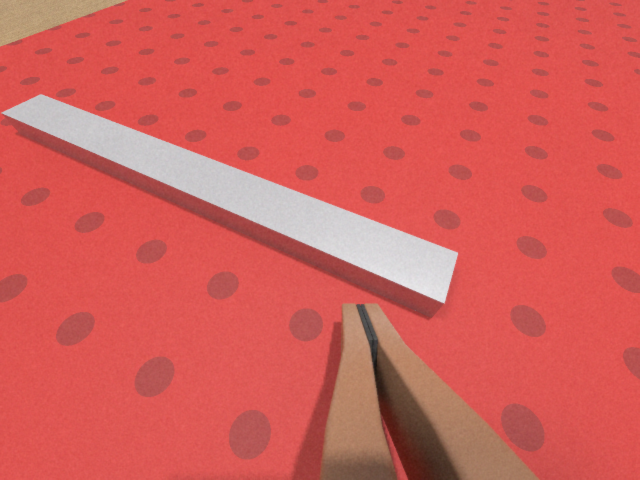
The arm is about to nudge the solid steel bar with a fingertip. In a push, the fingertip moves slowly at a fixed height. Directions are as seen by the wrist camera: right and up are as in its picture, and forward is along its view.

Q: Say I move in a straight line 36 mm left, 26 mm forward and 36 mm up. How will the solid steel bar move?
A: It slides along with almost no turn.

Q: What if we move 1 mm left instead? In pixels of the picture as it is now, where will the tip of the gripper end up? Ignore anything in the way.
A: [357, 328]

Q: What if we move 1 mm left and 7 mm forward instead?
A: [353, 324]

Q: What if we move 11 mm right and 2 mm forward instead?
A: [388, 326]
